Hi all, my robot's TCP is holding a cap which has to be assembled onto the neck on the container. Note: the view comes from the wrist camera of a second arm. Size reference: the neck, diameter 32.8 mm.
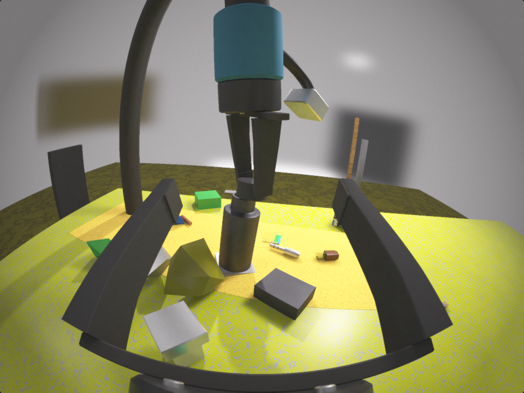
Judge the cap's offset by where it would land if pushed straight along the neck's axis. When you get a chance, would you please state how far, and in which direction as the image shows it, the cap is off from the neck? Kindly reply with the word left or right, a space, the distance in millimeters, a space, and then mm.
right 9 mm
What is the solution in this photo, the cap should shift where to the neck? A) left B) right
A
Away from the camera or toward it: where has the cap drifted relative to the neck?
Toward it
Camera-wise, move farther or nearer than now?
Farther
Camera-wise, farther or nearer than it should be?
Nearer
